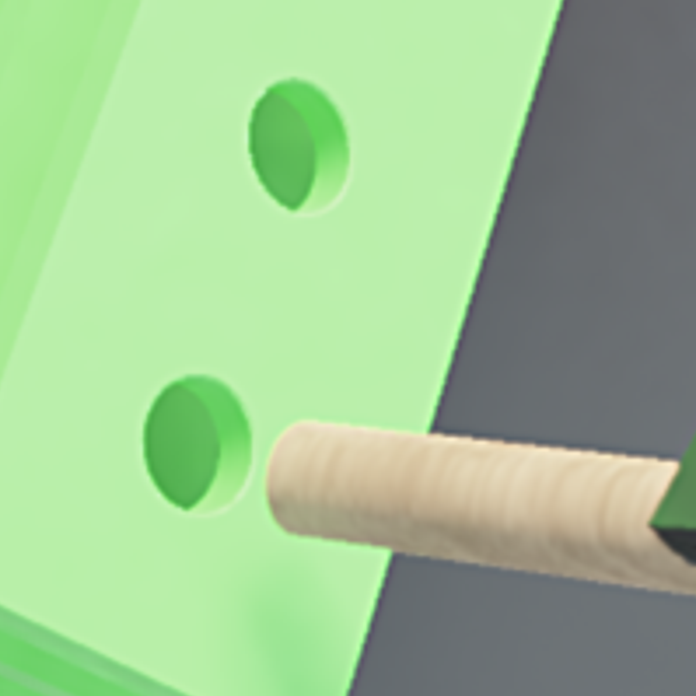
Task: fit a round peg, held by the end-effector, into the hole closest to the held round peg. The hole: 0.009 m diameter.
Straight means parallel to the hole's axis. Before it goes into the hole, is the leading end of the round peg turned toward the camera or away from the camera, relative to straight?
toward
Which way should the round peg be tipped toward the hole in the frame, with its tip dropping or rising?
dropping
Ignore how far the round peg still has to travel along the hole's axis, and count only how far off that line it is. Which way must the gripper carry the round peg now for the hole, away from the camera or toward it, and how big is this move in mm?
Toward the camera, 2.0 mm.
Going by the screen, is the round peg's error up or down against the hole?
The error is down on the screen.
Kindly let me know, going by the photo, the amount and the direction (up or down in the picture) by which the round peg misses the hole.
Down, 2.7 mm
